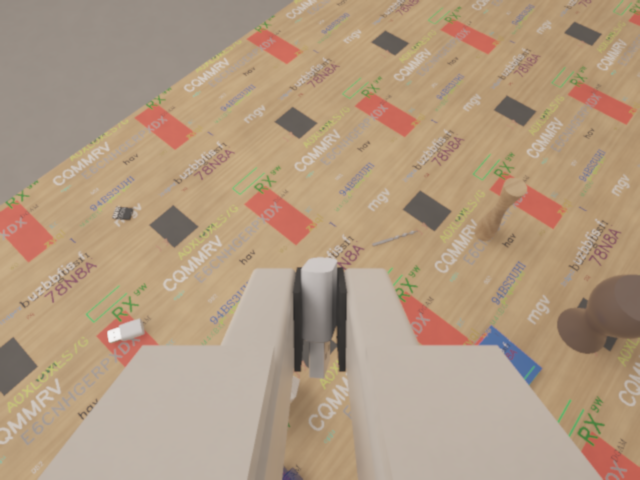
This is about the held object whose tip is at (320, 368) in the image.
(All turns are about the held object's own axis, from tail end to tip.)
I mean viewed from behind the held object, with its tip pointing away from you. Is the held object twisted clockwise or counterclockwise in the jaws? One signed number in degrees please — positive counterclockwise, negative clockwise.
-10
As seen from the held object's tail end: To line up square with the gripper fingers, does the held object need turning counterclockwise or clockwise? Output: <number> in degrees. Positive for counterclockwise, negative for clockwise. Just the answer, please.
10
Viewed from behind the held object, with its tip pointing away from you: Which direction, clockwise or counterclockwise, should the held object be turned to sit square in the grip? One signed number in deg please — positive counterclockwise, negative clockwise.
10
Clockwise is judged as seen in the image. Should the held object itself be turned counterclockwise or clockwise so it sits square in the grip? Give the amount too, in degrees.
Counterclockwise, 10°
